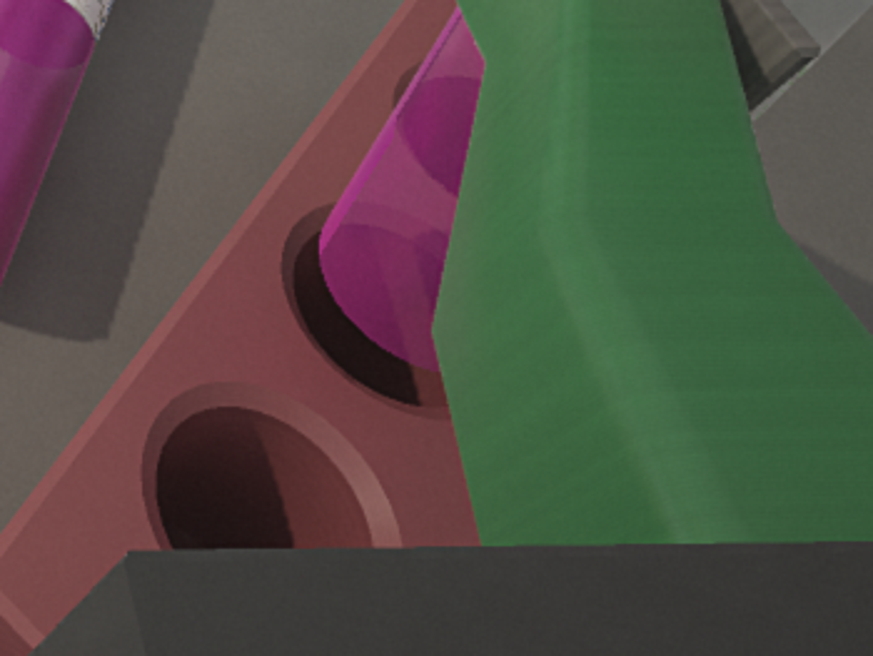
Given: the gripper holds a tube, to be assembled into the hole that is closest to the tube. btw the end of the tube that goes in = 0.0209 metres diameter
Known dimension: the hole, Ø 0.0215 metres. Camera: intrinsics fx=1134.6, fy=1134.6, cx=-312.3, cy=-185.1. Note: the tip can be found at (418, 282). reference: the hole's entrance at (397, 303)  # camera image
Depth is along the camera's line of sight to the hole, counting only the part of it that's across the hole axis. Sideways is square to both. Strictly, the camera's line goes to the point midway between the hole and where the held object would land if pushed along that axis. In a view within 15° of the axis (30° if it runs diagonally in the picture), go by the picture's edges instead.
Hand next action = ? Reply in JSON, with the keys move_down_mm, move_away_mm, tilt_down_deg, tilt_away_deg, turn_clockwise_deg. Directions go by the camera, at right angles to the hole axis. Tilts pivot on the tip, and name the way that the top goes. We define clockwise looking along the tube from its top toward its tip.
{"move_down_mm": 0.0, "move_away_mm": 0.0, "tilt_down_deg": 3, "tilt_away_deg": 3, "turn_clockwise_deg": 0}
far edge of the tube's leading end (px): (465, 235)
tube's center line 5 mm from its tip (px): (433, 262)
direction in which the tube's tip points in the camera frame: [0.08, 0.73, 0.68]
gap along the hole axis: 6 mm
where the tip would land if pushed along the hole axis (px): (397, 303)
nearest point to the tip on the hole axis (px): (418, 282)
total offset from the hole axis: 0 mm
